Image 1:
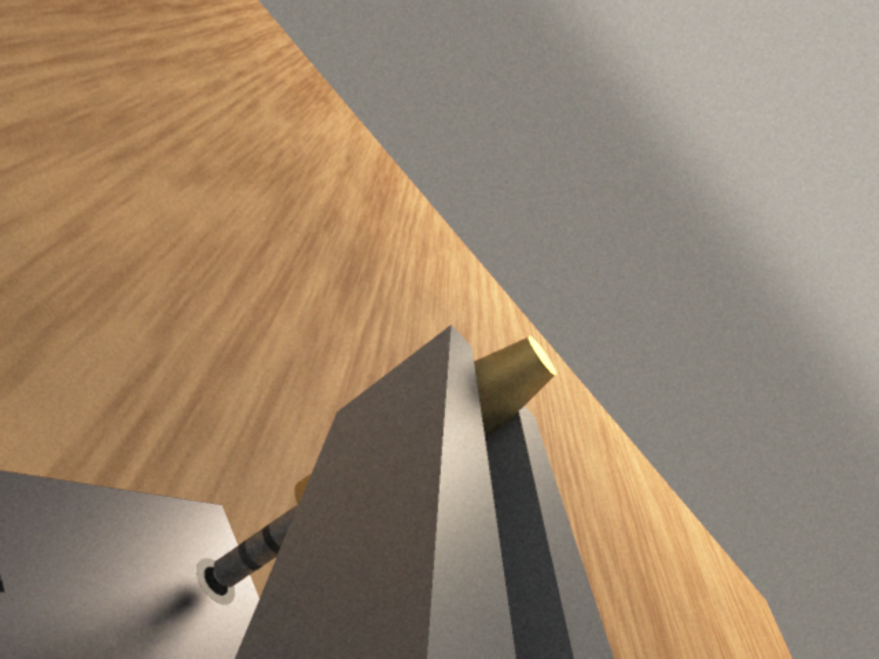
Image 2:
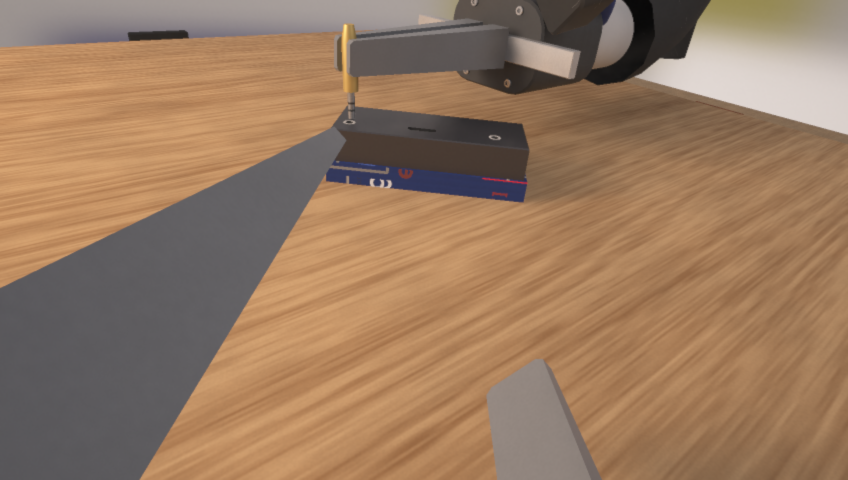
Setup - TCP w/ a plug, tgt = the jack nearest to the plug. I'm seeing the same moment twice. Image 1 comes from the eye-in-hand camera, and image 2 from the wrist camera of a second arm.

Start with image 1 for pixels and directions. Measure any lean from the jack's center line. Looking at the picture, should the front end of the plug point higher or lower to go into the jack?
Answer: lower

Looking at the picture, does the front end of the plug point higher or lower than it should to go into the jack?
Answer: higher

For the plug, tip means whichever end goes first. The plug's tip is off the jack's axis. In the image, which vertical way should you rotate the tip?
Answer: Down

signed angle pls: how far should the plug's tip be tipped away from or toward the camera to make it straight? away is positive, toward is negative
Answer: +2°

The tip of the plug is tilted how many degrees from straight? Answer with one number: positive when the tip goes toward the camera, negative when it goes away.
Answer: +2°

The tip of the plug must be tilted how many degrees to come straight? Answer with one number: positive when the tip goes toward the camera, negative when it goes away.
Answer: -2°

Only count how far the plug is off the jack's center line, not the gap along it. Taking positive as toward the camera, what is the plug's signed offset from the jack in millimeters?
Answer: +1.2 mm
